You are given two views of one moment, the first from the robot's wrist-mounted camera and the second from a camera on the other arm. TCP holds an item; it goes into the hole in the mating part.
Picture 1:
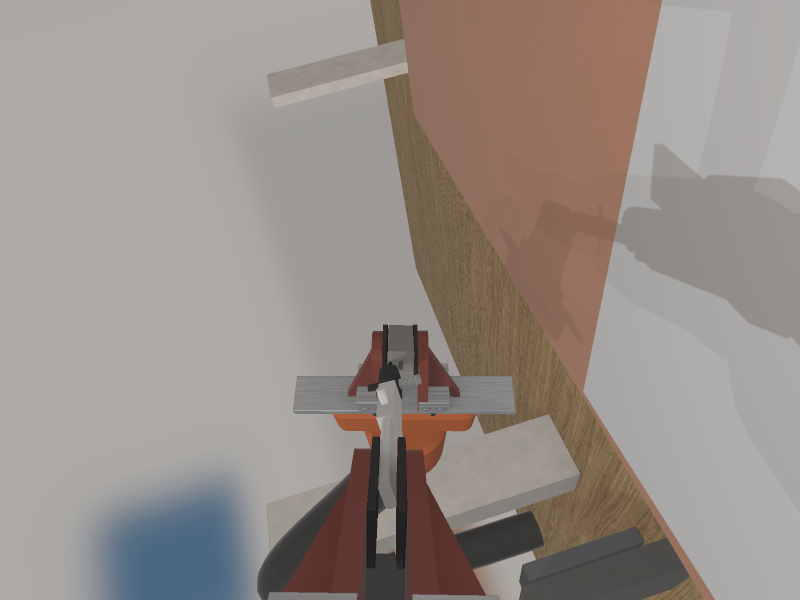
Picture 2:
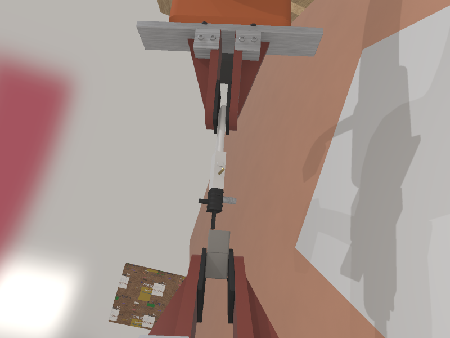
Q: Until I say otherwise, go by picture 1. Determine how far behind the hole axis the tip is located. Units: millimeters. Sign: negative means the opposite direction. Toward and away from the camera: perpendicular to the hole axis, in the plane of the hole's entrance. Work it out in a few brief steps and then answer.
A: Picture 1: tip at [390, 365], hole at [400, 365]
Picture 2: tip at [212, 229], hole at [220, 230]
Let g be the gap along the axis, d the offset away from picture 1's camera, and s the offset to the right in picture 1
s ≈ -4.2 mm
In picture 1 it looks -0.1 mm out along the axis: 0.55 g + 0.84 d + 0.02 s = -0.1
In picture 2 it looks 0.5 mm out along the axis: 1.0 g + 0.03 d = 0.5
Solving: g = 0.5 mm, d = -0.4 mm
=> -0.4
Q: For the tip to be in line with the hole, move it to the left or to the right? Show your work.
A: Tip at [390, 365], hole at [400, 365]
Gap along the axis ≈ 0.5 mm
Pushed straight in, it lands at [390, 364]
Its miss has a component of 9.6 px to the left
Scale that way ≈ 2.31 px/mm
Offset = 9.6 / 2.31 = 4.2 mm
=> right
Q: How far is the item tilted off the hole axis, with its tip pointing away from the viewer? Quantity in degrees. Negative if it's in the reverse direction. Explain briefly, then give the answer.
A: Tip at [390, 365]
50 mm back along its center line: [389, 436]
If it were straight, that would be at [389, 447]
The difference has a component of 10.2 px toward the viewer
At about 2.32 px/mm, that's 10.2 / 2.32 = 4.4 mm
Its tail end leans asin(4.4 / 50) = 5° that way, so its tip points away from the viewer
=> 5
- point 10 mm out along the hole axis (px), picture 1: [400, 378]
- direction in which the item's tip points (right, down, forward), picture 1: [-0.01, -0.35, 0.94]
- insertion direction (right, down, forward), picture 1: [-0.01, -0.43, 0.90]
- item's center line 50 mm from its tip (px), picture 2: [219, 147]
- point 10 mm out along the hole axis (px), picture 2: [221, 212]
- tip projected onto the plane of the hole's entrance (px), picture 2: [212, 230]
